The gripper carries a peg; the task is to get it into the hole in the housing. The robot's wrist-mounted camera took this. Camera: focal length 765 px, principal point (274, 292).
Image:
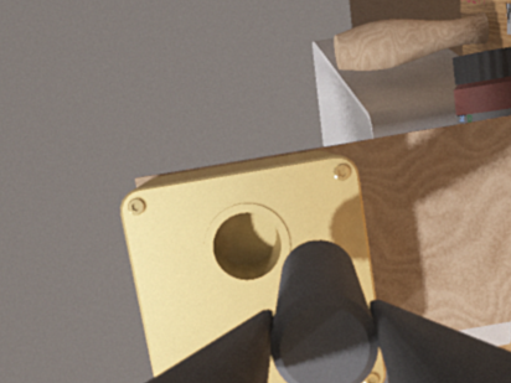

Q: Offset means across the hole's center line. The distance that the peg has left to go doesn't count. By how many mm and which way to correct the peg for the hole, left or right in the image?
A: 19 mm left
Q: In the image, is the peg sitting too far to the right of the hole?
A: Yes
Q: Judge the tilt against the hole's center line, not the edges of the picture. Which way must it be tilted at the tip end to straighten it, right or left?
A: left
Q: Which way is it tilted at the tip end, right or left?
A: right
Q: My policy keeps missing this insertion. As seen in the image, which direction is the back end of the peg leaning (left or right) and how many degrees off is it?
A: Left, 5 degrees
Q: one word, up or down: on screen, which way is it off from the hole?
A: down
